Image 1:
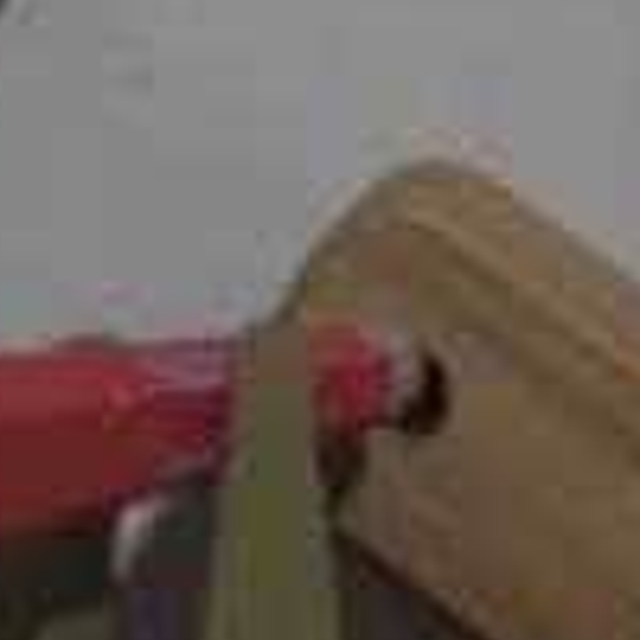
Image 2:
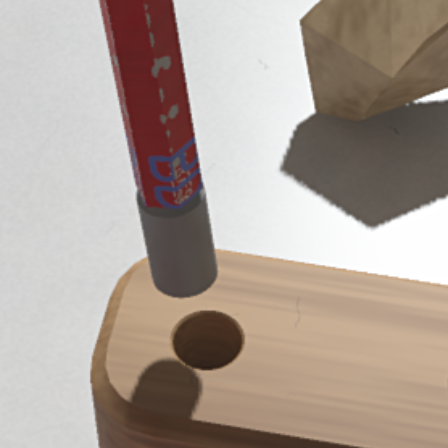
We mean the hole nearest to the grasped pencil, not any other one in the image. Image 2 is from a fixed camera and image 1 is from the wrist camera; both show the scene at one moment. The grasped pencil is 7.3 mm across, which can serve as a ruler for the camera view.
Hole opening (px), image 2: (207, 340)
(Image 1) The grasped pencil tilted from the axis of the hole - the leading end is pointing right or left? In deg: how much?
3.2 degrees right
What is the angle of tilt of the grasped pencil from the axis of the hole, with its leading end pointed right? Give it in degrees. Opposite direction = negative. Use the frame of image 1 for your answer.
3.2
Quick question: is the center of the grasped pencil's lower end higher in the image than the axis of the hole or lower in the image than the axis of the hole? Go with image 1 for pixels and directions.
Higher
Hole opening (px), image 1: (400, 397)
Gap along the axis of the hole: 8 mm
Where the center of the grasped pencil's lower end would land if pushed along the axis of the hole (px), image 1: (386, 359)
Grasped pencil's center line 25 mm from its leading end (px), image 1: (332, 383)
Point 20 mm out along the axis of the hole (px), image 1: (381, 439)
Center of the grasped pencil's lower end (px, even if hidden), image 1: (378, 373)
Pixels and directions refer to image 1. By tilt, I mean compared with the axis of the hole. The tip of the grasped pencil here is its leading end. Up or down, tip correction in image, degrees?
Up 6.3°
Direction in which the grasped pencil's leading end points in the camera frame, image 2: [0.09, 0.60, 0.79]
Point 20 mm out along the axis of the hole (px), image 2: (203, 225)
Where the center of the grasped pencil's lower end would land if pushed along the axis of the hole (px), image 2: (188, 324)
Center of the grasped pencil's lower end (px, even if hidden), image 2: (186, 279)
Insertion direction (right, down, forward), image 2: [0.00, 0.54, 0.84]
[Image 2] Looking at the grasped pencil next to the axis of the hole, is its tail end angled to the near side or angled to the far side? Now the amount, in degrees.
4.9 degrees to the far side
